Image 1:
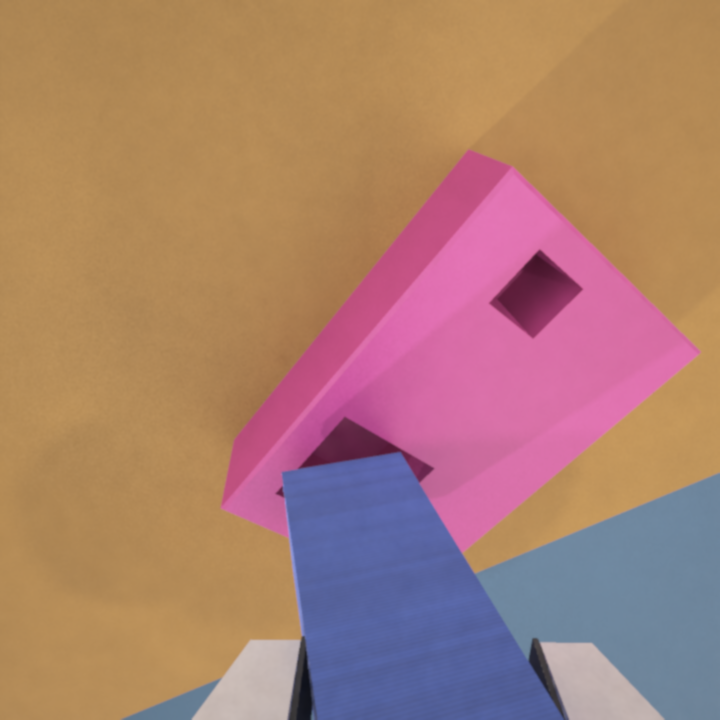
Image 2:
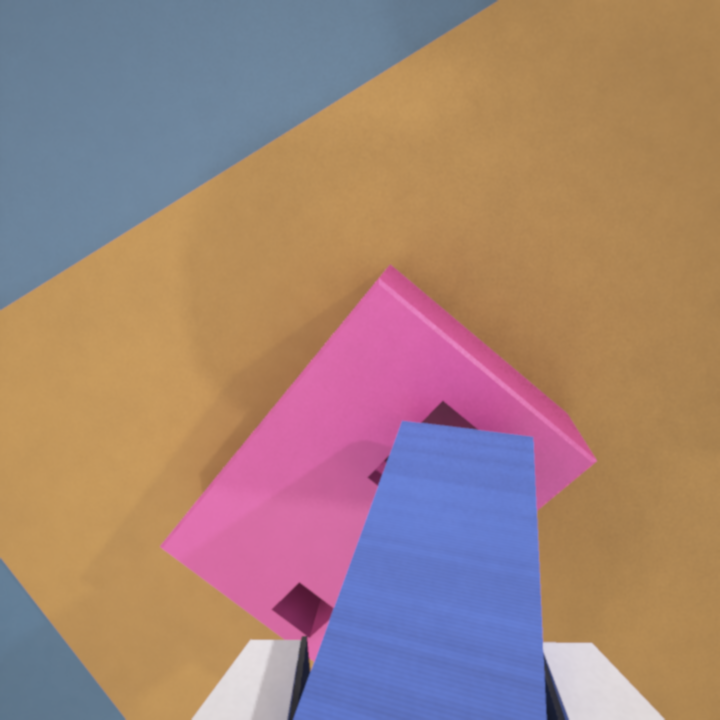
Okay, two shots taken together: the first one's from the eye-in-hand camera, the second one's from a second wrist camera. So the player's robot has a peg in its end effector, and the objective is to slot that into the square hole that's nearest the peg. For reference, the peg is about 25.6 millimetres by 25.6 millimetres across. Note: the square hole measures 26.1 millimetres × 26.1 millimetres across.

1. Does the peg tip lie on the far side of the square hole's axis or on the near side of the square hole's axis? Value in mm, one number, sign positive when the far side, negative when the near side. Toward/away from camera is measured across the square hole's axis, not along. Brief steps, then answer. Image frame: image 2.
Image 2: tip at (462, 474), square hole at (447, 476)
Image 1: tip at (344, 508), square hole at (355, 481)
Let g be the gap along the axis, d the offset away from image 2's camera, and s the offset to the right in image 2
s ≈ 3.3 mm
In image 2 it looks -0.3 mm out along the axis: 0.51 g + 0.86 d - 0.02 s = -0.3
In image 1 it looks 5.6 mm out along the axis: 0.69 g - 0.72 d + 0.02 s = 5.6
Solving: g = 4.8 mm, d = -3.1 mm
Answer: -3.1
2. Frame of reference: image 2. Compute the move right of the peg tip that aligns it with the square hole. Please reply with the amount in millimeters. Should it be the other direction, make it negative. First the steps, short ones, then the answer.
Tip at (462, 474), square hole at (447, 476)
Gap along the axis ≈ 4.8 mm
Pushed straight in, it lands at (461, 463)
Its miss has a component of 14.8 px right
Scale that way ≈ 4.54 px/mm
Offset = 14.8 / 4.54 = 3.3 mm
Answer: -3.3
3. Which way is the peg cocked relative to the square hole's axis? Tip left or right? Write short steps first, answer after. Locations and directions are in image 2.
Tip at (462, 474)
30 mm back along its center line: (444, 597)
If it were straight, that would be at (472, 576)
The difference has a component of 29.5 px left
At about 6.47 px/mm, that's 29.5 / 6.47 = 4.6 mm
Its back end leans asin(4.6 / 30) = 9° that way, so its tip points right
Answer: Right
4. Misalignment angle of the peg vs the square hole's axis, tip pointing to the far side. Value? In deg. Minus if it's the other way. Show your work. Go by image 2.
Tip at (462, 474)
30 mm back along its center line: (444, 597)
If it were straight, that would be at (472, 576)
The difference has a component of 24.4 px to the far side
At about 5.19 px/mm, that's 24.4 / 5.19 = 4.7 mm
Its back end leans asin(4.7 / 30) = 9° that way, so its tip points to the near side
Answer: -9
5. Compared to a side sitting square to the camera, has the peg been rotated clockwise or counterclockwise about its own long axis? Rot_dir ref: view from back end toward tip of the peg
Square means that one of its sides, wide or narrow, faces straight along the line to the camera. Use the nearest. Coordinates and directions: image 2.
Counterclockwise
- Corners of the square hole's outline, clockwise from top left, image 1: (344, 416), (434, 468), (364, 535), (275, 493)
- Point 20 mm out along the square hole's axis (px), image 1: (364, 554)
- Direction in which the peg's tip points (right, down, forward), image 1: [-0.23, -0.32, 0.92]
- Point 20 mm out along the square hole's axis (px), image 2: (449, 532)
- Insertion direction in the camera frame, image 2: [0.15, -0.30, 0.94]
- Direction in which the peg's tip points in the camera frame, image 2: [0.28, -0.45, 0.85]
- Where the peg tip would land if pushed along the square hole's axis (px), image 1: (343, 493)
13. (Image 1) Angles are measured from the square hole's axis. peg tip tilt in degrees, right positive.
-8
